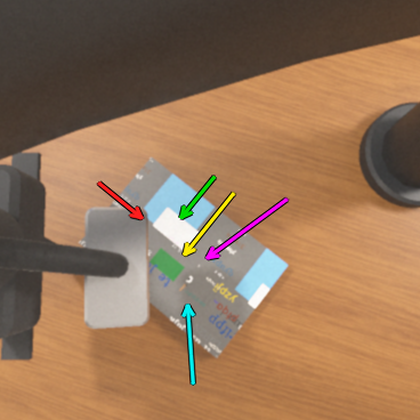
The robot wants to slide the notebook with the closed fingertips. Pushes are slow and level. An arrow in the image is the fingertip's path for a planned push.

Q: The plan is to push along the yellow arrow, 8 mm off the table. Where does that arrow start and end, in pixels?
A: From (233, 193) to (184, 254)

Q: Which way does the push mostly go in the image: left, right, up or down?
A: down

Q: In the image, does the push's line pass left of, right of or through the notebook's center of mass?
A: Through it

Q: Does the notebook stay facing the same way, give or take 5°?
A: Yes
